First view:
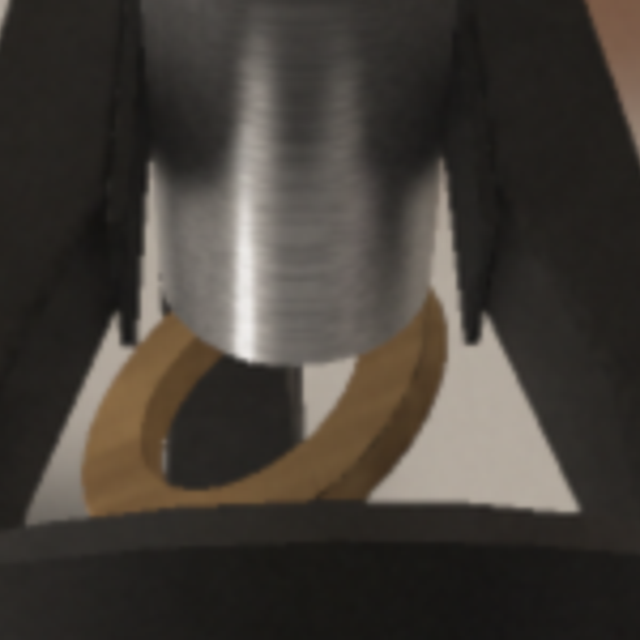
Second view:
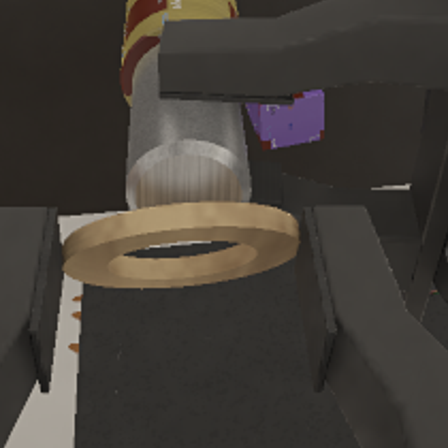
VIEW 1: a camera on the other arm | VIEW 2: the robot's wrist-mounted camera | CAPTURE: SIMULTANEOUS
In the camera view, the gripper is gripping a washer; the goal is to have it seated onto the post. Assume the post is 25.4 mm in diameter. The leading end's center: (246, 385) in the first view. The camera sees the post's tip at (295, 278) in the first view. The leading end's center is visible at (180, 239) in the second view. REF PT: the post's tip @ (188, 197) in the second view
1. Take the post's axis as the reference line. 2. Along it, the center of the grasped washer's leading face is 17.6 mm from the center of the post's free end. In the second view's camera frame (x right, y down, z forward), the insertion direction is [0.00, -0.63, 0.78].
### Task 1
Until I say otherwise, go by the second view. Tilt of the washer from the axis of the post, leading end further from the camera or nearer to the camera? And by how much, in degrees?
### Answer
32 degrees nearer

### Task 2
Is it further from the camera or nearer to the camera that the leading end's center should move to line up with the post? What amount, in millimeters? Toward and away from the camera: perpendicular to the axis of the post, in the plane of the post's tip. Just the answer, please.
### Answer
5 mm further

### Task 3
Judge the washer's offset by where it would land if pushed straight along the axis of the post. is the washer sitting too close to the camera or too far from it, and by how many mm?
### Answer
too close to the camera, 5 mm

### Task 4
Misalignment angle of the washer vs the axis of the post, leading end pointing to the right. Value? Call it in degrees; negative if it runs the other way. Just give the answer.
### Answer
-4

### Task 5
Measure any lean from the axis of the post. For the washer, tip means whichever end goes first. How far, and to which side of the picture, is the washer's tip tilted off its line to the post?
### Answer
4° to the left

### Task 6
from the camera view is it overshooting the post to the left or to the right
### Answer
to the left
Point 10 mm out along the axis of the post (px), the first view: (294, 349)
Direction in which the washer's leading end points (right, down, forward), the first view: [-0.54, -0.74, -0.39]
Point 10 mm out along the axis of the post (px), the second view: (189, 231)
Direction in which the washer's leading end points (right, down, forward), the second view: [-0.09, -0.94, 0.32]
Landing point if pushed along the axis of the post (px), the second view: (179, 178)
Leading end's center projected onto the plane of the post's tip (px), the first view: (244, 264)

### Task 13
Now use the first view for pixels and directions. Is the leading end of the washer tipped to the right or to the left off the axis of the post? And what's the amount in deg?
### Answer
32 degrees left

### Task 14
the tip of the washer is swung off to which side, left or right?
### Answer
left
